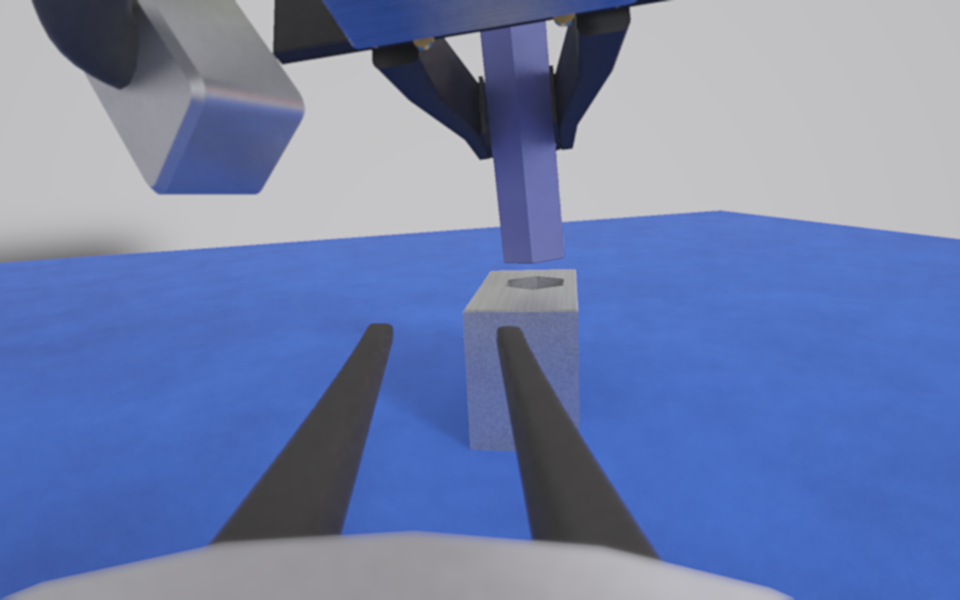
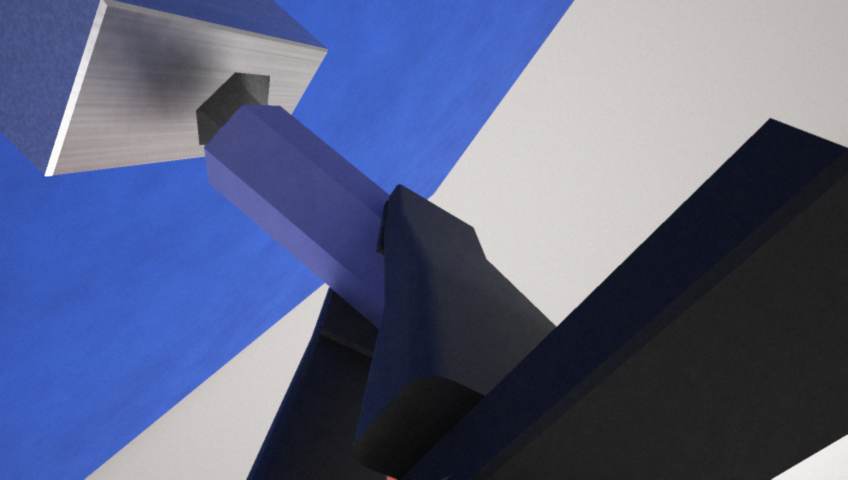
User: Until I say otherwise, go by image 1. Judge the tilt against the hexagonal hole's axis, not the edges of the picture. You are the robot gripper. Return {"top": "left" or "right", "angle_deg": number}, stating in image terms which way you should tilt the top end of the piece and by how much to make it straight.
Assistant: {"top": "right", "angle_deg": 4}

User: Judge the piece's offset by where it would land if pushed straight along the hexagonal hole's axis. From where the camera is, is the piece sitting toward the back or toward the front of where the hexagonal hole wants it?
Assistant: front
